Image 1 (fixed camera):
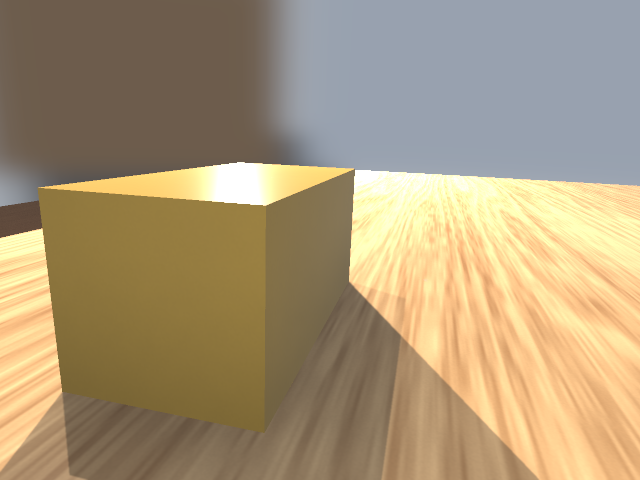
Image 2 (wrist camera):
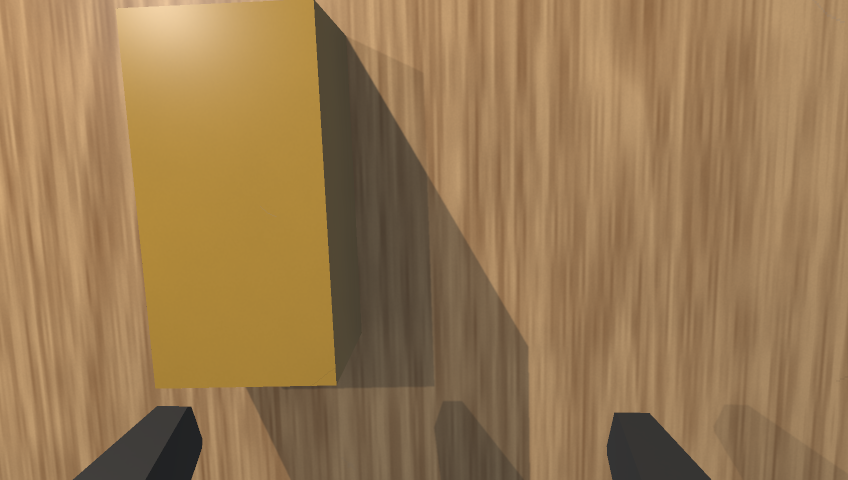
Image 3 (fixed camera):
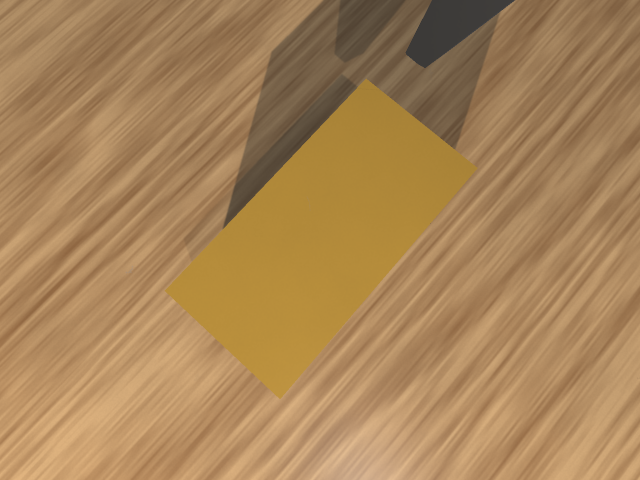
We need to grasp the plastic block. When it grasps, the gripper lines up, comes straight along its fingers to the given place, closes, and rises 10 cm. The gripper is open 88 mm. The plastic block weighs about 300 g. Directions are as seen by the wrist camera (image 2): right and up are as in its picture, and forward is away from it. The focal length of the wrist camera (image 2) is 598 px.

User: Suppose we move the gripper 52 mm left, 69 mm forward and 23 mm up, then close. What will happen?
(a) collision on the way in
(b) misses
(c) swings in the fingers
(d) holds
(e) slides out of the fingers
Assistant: d
